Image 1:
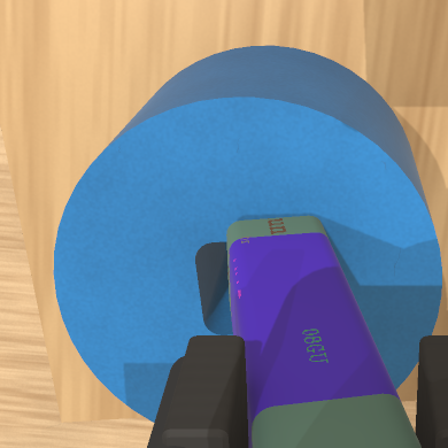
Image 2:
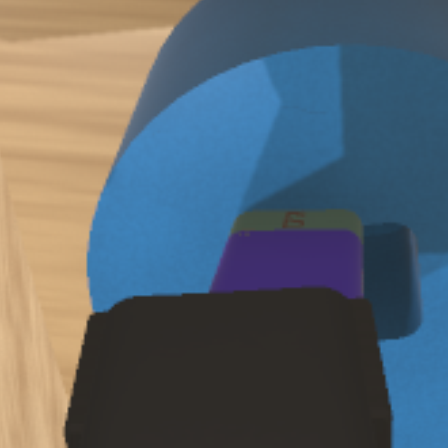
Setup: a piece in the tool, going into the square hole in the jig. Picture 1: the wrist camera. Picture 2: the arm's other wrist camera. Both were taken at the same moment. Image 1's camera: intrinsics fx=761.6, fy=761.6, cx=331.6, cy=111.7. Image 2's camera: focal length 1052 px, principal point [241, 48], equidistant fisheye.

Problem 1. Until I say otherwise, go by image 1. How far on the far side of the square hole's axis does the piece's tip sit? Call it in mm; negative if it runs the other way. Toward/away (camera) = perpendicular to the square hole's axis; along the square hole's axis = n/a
-7.6
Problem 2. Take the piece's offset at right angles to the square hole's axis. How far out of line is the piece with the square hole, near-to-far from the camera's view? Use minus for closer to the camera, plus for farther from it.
-7.6 mm
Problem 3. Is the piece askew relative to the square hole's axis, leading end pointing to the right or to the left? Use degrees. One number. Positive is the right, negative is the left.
-10.3
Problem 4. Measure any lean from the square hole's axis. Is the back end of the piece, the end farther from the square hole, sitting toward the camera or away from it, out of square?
Toward the camera
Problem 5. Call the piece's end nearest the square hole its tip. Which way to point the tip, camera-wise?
Toward the camera.
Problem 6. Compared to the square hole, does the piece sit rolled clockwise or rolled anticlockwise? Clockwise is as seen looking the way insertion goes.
clockwise
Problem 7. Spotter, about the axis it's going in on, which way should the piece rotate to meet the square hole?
Counterclockwise
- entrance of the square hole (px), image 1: [250, 287]
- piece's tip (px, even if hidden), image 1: [275, 261]
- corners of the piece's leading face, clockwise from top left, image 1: [228, 222], [319, 216], [320, 298], [231, 306]
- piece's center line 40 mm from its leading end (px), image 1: [310, 394]
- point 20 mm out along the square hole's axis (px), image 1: [237, 349]
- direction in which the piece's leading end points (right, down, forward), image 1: [-0.18, -0.24, 0.95]
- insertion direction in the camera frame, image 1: [0.01, -0.28, 0.96]
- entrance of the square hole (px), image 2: [350, 287]
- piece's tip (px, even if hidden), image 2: [298, 269]
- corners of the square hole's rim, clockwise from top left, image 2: [271, 234], [415, 219], [424, 336], [289, 348]
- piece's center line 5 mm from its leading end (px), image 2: [296, 284]
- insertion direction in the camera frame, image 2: [0.07, -0.35, 0.93]
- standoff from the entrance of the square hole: 2.8 mm
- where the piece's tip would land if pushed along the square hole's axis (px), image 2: [299, 258]
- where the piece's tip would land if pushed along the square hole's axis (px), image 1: [276, 254]
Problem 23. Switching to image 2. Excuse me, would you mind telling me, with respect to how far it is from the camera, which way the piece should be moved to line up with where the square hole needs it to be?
Farther from the camera
